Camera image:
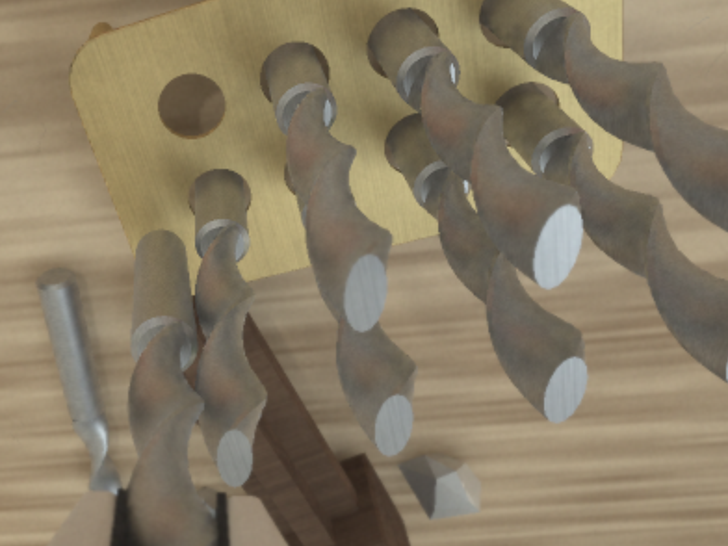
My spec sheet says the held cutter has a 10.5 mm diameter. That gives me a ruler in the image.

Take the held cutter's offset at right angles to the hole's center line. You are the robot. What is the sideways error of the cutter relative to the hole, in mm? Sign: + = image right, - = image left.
-5 mm
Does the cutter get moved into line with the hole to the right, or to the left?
right
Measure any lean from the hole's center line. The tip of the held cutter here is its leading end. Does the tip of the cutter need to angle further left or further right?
Further right
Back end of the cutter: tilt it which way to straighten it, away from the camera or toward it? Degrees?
Away from the camera, 11.1°
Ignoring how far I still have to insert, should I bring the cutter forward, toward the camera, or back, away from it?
I should bring it forward.
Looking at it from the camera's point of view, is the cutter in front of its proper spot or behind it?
behind
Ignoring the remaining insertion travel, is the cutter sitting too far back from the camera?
Yes.
